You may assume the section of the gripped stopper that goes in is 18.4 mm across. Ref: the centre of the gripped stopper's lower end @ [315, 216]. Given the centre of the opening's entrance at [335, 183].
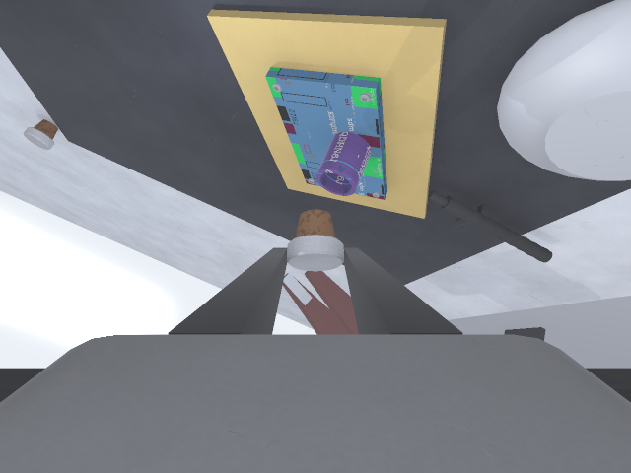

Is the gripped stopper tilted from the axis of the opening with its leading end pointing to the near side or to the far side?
far side

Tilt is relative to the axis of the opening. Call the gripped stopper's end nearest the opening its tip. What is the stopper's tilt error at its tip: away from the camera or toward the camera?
The tip is off by 4° away from the camera.

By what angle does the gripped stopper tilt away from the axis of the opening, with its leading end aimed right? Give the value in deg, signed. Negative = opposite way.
-21

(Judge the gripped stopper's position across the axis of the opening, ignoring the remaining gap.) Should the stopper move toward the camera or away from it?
away

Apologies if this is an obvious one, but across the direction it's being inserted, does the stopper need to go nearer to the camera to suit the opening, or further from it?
further

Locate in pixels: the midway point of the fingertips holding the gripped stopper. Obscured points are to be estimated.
[315, 253]

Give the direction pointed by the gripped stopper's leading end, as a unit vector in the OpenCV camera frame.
[0.00, -0.92, 0.39]

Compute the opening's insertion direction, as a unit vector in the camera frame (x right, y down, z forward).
[0.36, -0.86, 0.37]

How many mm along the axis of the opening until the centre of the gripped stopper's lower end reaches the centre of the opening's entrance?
31.4 mm

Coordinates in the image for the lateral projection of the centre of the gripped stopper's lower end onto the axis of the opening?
[315, 232]
